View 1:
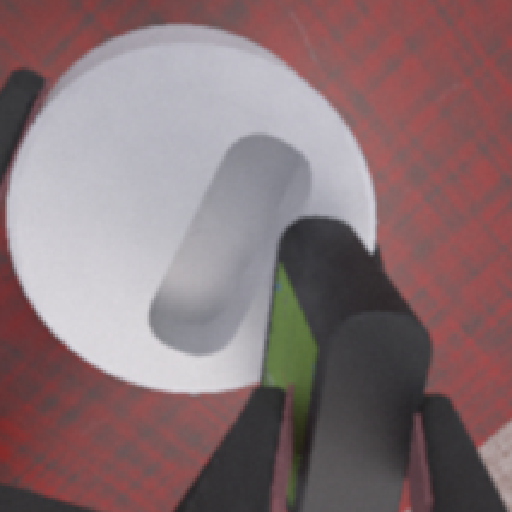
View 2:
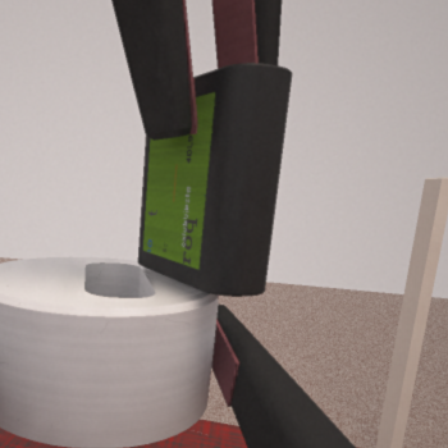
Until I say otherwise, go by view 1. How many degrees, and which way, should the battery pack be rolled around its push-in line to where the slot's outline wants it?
20° clockwise.
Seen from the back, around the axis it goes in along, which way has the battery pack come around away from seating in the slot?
Counterclockwise
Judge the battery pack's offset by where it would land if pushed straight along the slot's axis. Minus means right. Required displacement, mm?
9.5 mm
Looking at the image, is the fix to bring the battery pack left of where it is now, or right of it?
The fix is to bring it left.
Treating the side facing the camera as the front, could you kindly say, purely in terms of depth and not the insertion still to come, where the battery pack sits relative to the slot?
Behind it
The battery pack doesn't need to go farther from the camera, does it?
No, it doesn't.
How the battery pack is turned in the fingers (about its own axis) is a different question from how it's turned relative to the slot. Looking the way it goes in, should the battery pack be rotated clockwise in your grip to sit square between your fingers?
No
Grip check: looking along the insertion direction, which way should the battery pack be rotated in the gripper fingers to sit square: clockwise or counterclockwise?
Counterclockwise
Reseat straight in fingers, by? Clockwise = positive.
-7°
